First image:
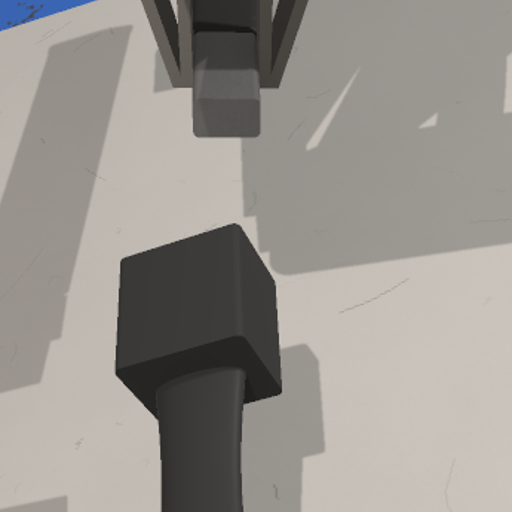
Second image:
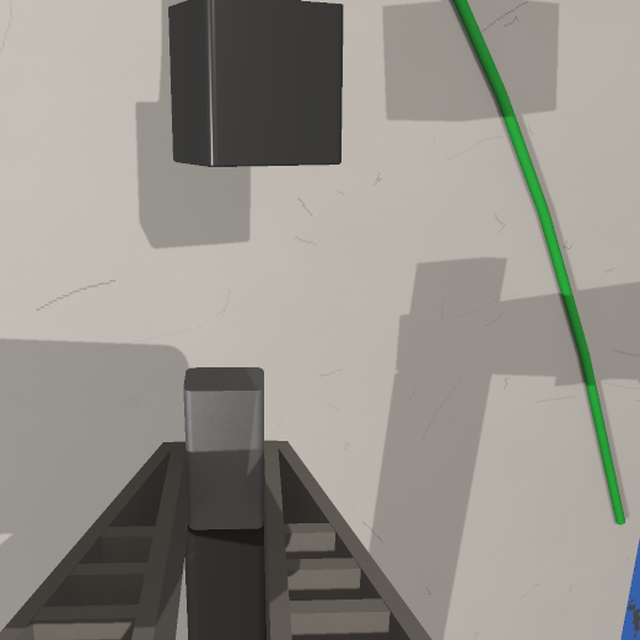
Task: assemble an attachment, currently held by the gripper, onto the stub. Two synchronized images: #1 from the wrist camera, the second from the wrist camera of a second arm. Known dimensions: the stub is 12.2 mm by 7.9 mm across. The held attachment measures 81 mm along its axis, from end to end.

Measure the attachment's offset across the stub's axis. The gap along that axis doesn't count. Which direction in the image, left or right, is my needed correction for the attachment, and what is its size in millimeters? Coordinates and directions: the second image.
Left, 5 mm
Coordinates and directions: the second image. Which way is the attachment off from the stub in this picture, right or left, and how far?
Right, 5 mm
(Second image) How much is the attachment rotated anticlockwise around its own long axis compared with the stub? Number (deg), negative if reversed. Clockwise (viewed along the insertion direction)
23
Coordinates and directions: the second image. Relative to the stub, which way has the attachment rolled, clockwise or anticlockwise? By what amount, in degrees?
Anticlockwise, 23 deg
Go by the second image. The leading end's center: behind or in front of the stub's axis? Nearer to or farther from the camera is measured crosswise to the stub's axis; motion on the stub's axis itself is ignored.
Behind
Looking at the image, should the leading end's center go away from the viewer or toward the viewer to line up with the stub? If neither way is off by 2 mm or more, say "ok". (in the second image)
Toward
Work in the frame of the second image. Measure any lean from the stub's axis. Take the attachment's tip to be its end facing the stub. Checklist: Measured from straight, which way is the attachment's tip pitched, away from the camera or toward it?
The tip is pitched 10° toward the camera.
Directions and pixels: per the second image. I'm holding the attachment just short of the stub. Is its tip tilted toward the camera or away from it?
Toward the camera.
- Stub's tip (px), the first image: [226, 118]
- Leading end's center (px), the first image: [199, 271]
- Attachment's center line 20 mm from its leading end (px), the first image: [200, 370]
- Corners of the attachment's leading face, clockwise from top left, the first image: [117, 258], [238, 220], [277, 284], [164, 317]
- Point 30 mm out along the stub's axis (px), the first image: [228, 217]
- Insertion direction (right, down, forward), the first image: [-0.06, -0.70, 0.71]
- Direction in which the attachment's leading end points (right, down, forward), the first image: [-0.06, -0.81, 0.58]
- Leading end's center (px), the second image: [256, 163]
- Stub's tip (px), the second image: [224, 378]
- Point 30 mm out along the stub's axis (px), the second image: [221, 187]
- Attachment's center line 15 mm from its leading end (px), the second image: [255, 58]
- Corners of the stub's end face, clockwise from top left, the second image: [186, 367], [263, 367], [264, 390], [182, 391]
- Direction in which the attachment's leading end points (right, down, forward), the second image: [-0.01, 0.97, 0.24]
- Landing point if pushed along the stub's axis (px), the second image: [256, 351]
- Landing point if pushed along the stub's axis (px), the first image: [200, 166]
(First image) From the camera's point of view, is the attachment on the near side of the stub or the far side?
The far side.
